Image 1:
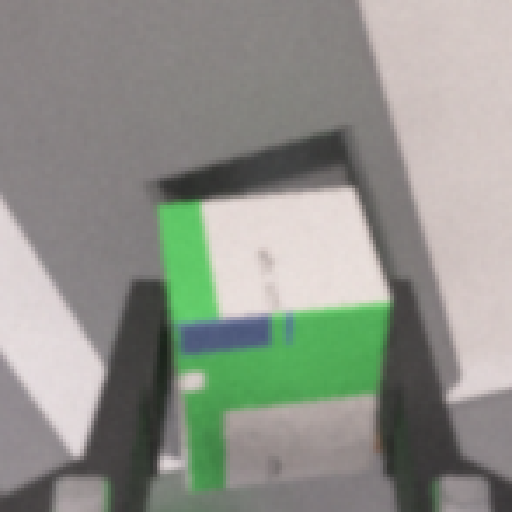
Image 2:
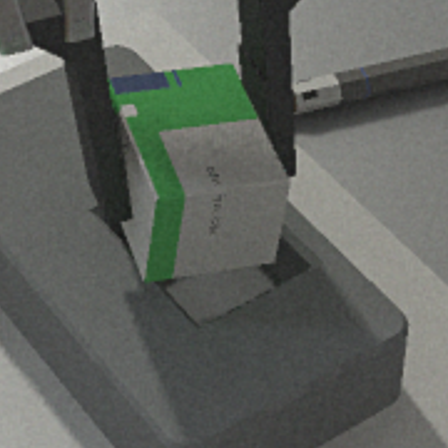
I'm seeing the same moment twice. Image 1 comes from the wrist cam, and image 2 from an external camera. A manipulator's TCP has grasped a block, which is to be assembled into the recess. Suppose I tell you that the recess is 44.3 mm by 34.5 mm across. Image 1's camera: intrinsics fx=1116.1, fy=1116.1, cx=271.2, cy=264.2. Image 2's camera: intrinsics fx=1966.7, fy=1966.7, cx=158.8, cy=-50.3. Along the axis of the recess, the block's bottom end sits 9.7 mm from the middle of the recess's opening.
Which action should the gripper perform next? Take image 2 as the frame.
Tilt the block's back end 6 degrees to the left, pivoting on its leading end. Turn it 17 degrees anticlockwise, as seen from its back end. Shift the block 5.6 mm to the right and 1.1 mm away from the viewer. Then slide it straight in.
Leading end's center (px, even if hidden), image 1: (256, 285)
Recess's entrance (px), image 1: (283, 252)
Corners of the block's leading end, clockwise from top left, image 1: (162, 206), (348, 188), (336, 352), (174, 370)
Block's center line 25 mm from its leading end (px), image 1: (278, 389)
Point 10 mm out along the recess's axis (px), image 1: (287, 288)
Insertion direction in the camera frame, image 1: [-0.06, -0.67, 0.74]
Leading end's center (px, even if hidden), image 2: (182, 211)
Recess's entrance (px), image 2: (204, 236)
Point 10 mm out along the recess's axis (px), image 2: (205, 207)
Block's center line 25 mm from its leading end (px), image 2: (194, 137)
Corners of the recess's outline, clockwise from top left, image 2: (99, 211), (209, 158), (312, 261), (199, 320)
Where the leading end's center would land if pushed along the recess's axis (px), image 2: (182, 238)
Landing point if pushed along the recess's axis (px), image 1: (253, 249)
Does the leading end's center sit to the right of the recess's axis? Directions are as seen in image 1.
No
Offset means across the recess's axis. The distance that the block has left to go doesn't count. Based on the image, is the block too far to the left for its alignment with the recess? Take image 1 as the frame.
Yes
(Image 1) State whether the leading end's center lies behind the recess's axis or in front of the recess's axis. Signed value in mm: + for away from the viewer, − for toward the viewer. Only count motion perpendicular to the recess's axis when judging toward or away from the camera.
-1.2
